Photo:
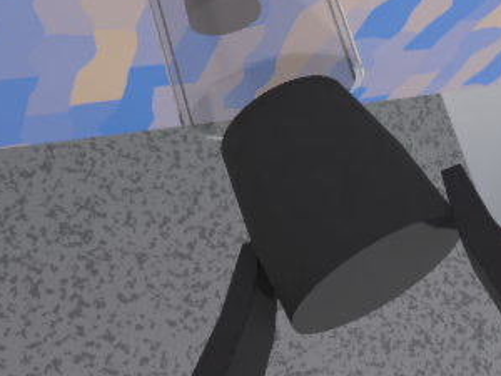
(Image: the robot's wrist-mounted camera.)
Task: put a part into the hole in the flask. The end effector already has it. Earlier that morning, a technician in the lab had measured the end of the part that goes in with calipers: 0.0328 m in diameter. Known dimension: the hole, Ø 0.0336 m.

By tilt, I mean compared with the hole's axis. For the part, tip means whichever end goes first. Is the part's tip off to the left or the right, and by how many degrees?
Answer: The left, 13°
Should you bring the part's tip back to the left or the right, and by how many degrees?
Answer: The right, 13°
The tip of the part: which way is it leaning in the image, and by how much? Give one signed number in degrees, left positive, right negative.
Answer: 13°
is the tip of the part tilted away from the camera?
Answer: yes
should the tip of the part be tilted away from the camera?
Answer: no
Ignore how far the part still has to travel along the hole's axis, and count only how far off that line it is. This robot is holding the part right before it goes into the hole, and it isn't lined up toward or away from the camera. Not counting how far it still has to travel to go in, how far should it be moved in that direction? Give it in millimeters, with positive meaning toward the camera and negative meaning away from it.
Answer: -1.5 mm
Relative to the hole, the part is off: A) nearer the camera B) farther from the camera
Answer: A
